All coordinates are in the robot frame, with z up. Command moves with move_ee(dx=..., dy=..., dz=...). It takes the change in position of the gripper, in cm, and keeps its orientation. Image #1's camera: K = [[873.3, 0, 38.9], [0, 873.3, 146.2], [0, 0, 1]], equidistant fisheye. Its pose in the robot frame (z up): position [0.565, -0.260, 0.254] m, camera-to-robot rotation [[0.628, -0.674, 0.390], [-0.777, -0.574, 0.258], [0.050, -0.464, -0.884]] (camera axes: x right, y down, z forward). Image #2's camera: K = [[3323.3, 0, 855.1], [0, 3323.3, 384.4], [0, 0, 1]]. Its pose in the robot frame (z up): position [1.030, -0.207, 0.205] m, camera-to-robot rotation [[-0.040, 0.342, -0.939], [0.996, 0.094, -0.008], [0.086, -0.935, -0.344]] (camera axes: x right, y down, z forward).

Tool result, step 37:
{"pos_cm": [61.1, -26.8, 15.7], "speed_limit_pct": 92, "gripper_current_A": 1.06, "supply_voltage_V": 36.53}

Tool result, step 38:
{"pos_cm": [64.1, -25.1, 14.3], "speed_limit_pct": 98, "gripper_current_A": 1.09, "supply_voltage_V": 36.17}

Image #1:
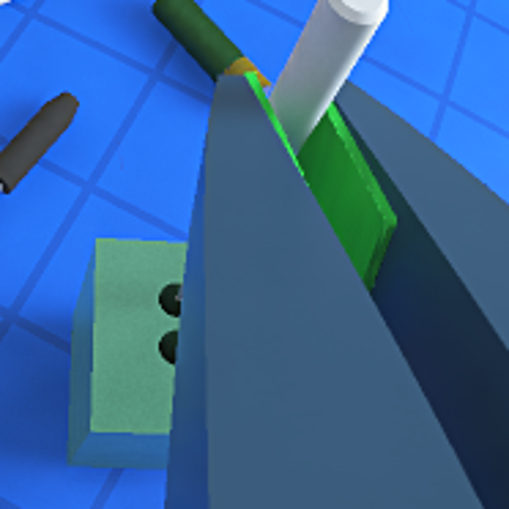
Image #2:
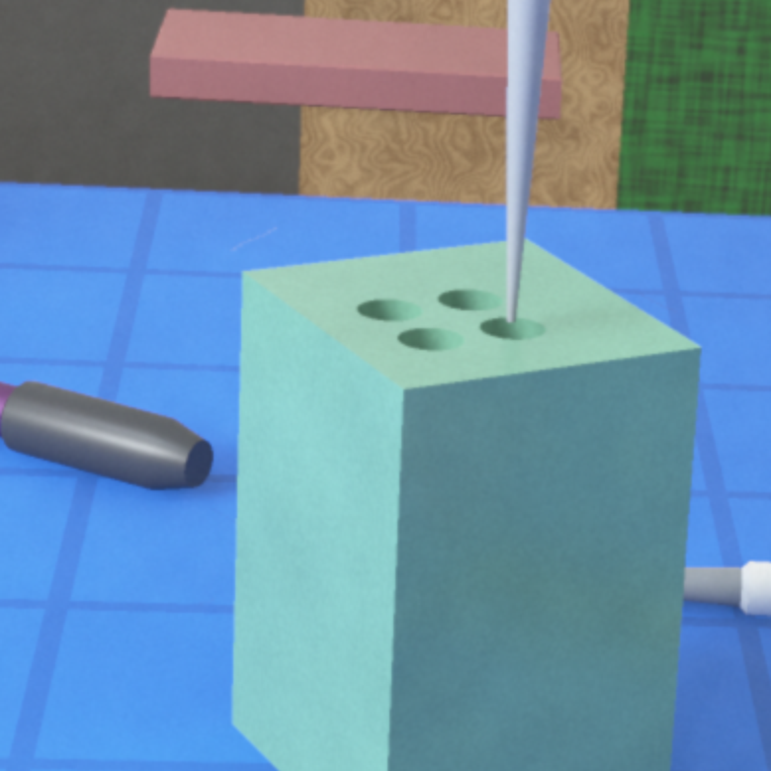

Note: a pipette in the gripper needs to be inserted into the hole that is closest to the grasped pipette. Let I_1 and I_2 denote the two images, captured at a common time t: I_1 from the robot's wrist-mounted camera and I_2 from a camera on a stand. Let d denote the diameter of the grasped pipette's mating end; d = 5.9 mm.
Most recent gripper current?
1.09 A
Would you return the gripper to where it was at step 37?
move_ee(dx=-3.0, dy=-1.7, dz=1.4)
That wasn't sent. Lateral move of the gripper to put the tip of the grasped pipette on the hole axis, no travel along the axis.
move_ee(dx=0.0, dy=0.0, dz=0.0)
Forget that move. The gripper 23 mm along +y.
move_ee(dx=0.0, dy=2.3, dz=0.0)
